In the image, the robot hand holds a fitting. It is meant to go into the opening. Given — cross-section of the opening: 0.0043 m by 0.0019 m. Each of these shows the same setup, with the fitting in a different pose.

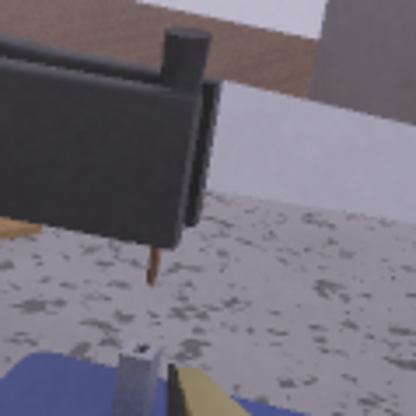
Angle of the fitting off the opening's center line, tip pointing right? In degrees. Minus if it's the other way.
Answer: 0.0
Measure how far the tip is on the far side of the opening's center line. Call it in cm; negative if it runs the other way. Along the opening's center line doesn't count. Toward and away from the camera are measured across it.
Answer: 0.00
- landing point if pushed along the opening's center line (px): (141, 348)
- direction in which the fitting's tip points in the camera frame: [-0.10, 0.88, 0.45]
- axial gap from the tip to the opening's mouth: 1.13 cm

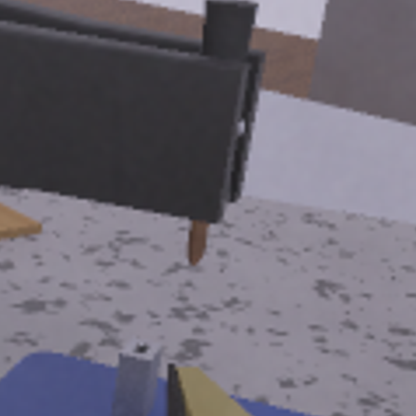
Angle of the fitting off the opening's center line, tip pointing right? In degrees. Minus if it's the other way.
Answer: +1.0
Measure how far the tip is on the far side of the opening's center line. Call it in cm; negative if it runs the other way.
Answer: -0.13
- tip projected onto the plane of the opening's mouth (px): (178, 357)
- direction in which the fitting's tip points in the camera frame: [-0.09, 0.91, 0.41]
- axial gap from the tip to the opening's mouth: 1.65 cm

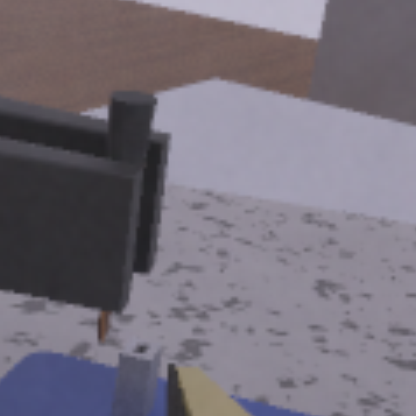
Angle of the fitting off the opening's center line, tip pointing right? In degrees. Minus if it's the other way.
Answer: 0.0
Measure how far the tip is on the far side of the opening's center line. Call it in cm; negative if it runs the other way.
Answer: -0.18
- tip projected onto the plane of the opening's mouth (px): (100, 347)
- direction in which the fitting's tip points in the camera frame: [-0.10, 0.88, 0.45]
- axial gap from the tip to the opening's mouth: 0.12 cm

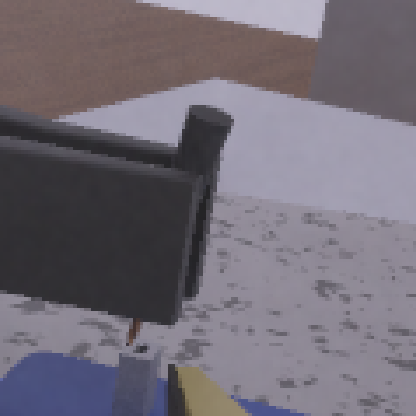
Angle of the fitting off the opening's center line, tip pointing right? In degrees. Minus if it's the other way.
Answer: -10.4
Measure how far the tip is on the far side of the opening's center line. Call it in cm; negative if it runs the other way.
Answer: -0.21
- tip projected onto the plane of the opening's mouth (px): (128, 351)
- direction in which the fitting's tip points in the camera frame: [-0.28, 0.82, 0.50]
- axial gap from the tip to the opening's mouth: 0.14 cm

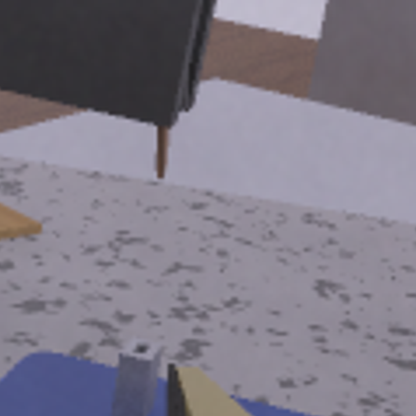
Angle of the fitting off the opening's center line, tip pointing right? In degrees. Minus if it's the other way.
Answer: +5.0
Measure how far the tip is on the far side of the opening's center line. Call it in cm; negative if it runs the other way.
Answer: -0.06
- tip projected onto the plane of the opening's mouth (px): (136, 349)
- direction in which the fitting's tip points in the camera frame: [-0.02, 0.90, 0.44]
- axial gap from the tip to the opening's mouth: 2.96 cm

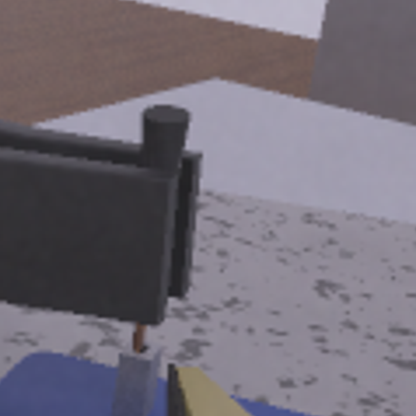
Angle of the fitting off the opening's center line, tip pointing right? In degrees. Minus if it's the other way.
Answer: +1.1
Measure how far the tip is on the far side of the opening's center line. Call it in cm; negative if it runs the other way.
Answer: -0.21
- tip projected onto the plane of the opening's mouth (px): (137, 352)
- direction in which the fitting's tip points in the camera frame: [-0.08, 0.85, 0.52]
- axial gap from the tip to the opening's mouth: 0.02 cm

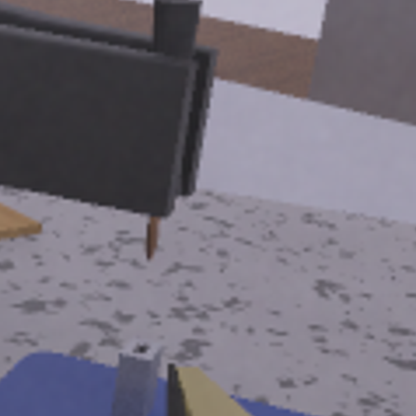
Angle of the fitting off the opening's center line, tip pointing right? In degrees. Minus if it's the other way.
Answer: +2.0
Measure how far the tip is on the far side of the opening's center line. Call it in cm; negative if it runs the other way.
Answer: +0.14
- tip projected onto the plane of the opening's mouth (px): (137, 344)
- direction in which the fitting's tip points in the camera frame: [-0.07, 0.90, 0.43]
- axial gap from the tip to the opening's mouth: 1.55 cm
